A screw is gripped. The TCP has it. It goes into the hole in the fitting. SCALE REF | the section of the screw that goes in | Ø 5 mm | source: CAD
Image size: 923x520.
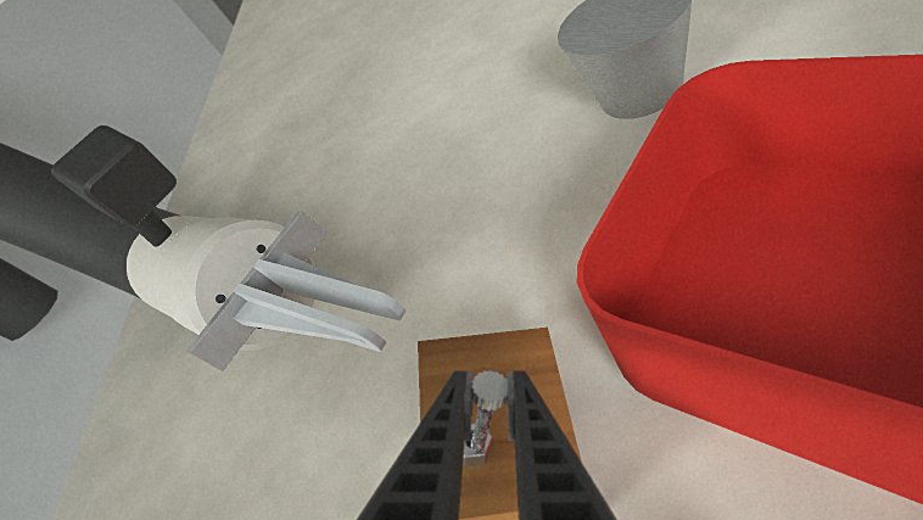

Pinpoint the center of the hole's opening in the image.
(473, 439)
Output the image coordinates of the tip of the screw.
(477, 447)
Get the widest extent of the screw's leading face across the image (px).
13 px
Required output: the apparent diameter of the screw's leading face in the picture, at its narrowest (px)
12 px
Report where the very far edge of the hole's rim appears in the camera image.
(472, 431)
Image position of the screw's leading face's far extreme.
(477, 440)
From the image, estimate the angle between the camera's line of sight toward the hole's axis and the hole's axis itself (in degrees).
25°
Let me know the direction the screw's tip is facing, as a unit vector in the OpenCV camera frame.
[-0.14, 0.77, 0.62]
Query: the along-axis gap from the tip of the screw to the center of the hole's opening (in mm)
1 mm
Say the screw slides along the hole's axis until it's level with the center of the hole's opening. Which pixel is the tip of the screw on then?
(477, 448)
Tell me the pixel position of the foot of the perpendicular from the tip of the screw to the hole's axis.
(473, 437)
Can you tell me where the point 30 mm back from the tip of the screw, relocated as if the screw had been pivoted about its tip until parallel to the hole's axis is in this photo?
(475, 405)
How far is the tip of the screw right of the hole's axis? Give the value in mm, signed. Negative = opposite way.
1
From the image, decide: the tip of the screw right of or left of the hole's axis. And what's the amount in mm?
right, 1 mm
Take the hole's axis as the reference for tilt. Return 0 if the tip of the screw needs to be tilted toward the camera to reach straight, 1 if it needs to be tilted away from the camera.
1
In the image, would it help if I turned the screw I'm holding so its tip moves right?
Yes
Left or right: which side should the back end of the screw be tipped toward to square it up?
Left
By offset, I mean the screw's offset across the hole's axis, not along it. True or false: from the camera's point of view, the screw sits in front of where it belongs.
True
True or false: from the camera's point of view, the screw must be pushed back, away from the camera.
True
